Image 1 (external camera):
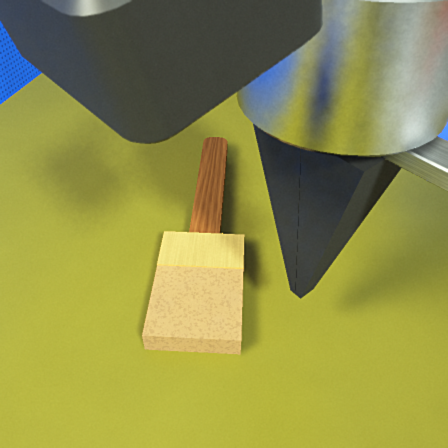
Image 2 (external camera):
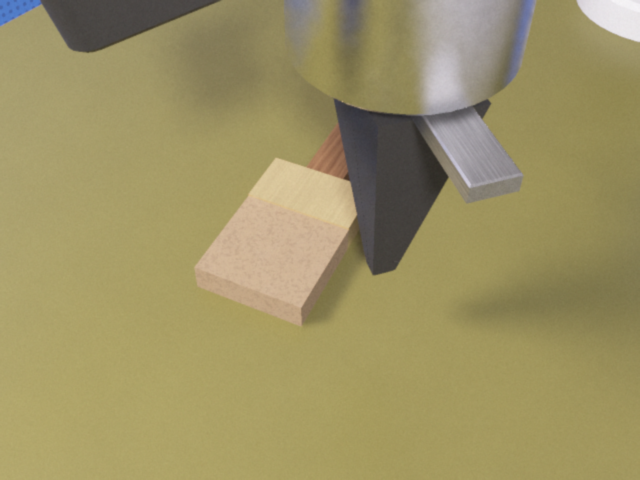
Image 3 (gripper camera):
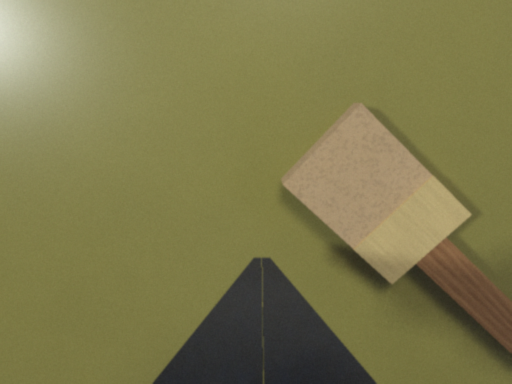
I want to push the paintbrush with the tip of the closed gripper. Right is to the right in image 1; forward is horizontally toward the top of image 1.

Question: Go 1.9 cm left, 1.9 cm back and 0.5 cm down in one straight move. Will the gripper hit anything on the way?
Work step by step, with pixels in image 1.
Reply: Path of the gripper's tip: (301, 291) to (262, 334)
Height above the table: 3.6 cm to 3.1 cm
Nothing is in the way.
Answer: No
